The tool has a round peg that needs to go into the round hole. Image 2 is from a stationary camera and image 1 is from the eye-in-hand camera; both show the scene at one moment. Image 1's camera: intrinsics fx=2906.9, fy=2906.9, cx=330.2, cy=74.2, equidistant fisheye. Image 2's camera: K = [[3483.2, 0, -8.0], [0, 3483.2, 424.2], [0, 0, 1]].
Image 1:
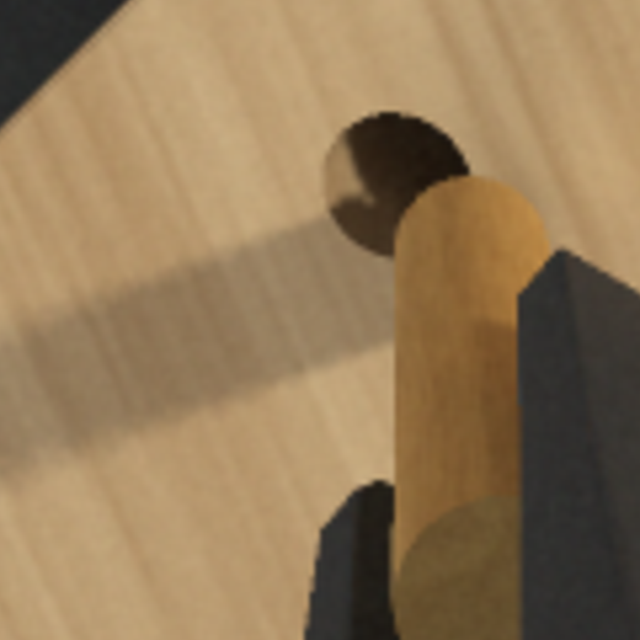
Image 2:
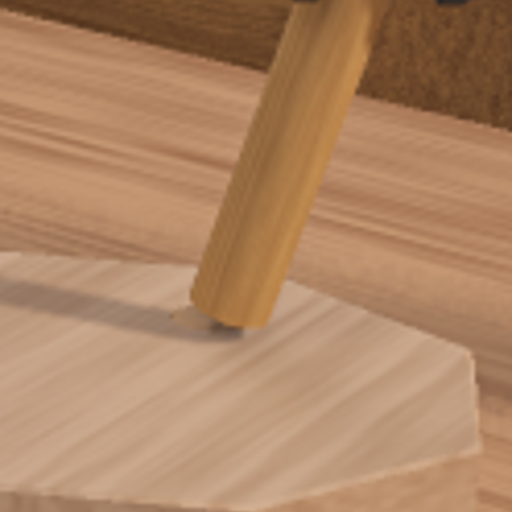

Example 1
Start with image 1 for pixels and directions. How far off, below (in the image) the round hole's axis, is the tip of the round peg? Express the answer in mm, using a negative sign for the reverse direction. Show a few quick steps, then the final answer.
Tip at (471,251), round hole at (397,186)
Gap along the axis ≈ 3.1 mm
Pushed straight in, it lands at (482,233)
Its miss has a component of 39.3 px toward the bottom of the picture
Scale that way ≈ 15.24 px/mm
Offset = 39.3 / 15.24 = 2.6 mm
Answer: 2.6
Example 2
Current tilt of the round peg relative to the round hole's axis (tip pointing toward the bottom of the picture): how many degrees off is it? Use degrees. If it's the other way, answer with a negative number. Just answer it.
7
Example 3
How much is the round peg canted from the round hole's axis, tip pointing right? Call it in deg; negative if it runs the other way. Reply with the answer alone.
-13
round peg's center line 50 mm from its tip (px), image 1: (499,526)
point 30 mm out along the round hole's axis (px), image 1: (262,376)
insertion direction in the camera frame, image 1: [0.25, -0.30, 0.92]
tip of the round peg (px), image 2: (228,308)
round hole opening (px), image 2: (211,318)
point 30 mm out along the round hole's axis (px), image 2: (232,57)
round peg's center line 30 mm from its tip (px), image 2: (319,62)
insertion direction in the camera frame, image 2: [-0.05, 0.94, 0.34]
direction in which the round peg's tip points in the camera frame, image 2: [-0.29, 0.86, 0.42]
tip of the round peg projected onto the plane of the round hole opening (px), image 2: (226,335)
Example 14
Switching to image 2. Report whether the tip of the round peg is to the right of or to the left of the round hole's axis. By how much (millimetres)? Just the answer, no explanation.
right, 1.8 mm
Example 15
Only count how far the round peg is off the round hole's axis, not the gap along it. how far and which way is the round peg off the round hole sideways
1.8 mm right
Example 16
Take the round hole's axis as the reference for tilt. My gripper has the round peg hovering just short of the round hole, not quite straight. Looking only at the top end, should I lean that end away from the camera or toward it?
Away from the camera.
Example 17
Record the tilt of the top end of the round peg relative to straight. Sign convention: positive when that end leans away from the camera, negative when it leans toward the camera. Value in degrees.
-5°
